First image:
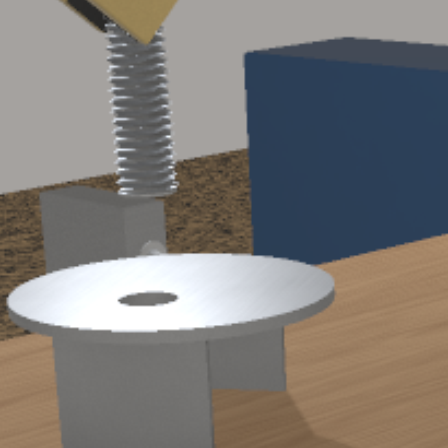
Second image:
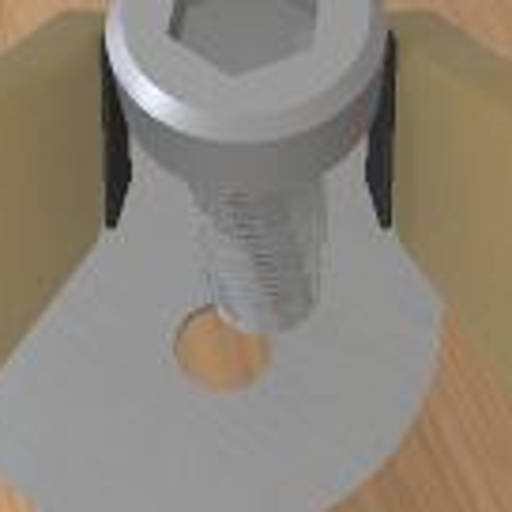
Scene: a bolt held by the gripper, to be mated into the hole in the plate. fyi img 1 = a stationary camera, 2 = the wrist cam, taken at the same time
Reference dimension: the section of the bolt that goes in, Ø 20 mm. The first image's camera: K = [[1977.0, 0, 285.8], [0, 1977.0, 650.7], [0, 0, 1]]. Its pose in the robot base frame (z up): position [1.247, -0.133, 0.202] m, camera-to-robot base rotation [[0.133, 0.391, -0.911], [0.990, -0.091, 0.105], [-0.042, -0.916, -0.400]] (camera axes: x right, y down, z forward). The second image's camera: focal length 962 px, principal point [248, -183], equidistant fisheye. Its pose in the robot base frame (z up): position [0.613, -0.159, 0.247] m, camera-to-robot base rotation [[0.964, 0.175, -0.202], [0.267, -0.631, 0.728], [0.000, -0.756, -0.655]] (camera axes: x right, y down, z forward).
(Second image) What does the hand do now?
Swing the bolt's tail end 2° to the right, pivoting on its lower end. Shift the bolt 8.2 mm to the left. Then guide it straight in.
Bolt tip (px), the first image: [148, 193]
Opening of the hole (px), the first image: [148, 299]
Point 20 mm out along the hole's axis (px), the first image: [144, 239]
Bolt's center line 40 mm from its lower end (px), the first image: [137, 65]
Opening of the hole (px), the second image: [223, 346]
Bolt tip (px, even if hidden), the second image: [265, 286]
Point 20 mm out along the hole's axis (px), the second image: [221, 314]
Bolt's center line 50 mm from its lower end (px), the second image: [255, 149]
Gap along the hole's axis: 36.3 mm
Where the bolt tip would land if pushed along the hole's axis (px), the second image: [262, 347]
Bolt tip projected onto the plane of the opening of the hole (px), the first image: [155, 304]
